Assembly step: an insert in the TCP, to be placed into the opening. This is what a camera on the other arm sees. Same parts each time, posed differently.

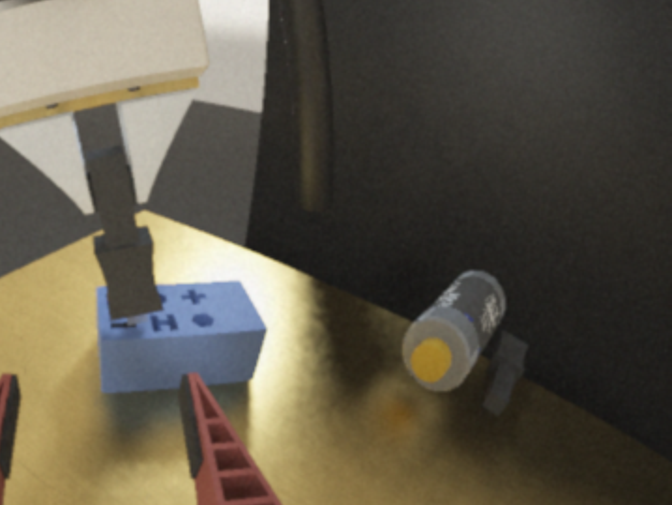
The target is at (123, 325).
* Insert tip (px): (138, 322)
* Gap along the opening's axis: 2 mm

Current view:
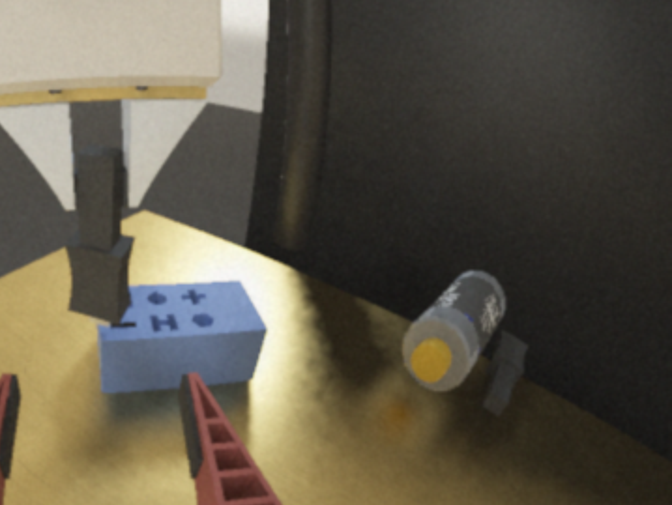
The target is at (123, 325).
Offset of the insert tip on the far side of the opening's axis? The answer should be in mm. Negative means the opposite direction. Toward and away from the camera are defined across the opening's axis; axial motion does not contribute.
-2
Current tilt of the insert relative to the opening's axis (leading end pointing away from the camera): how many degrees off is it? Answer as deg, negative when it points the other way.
3
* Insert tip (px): (99, 323)
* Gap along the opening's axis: 3 mm

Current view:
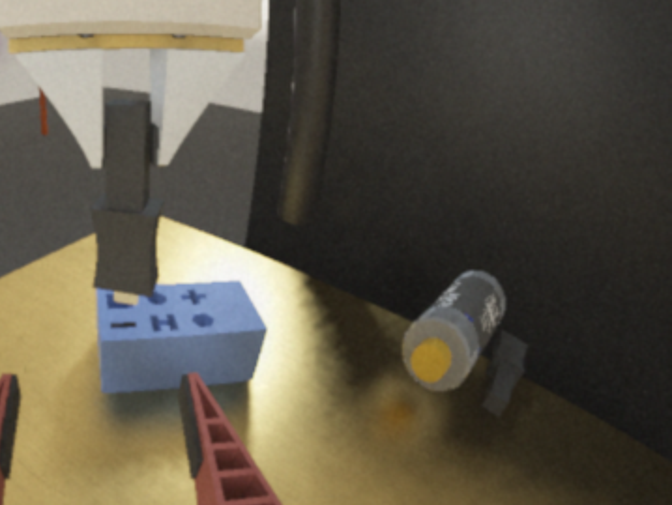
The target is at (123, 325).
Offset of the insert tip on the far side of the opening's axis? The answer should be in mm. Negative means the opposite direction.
-12
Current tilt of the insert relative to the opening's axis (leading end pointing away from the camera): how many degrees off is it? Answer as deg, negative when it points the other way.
0
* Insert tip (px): (126, 301)
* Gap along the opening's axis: 25 mm

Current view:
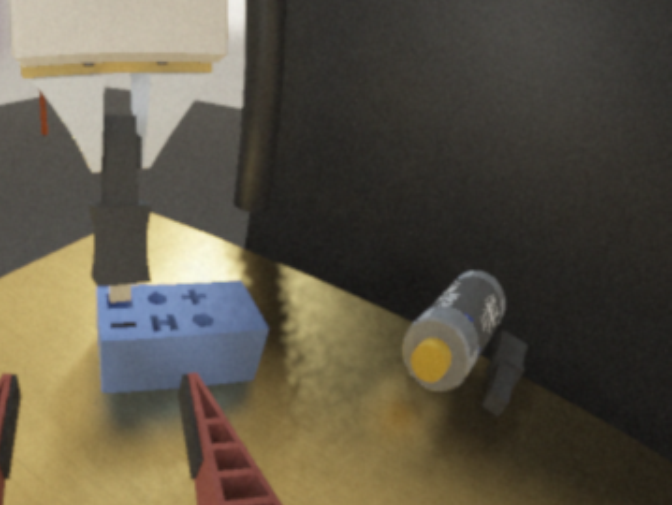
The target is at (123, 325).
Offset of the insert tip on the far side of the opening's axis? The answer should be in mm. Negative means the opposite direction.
4
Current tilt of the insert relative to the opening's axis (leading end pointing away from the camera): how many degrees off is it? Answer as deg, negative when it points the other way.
-15
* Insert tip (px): (120, 300)
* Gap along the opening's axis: 15 mm
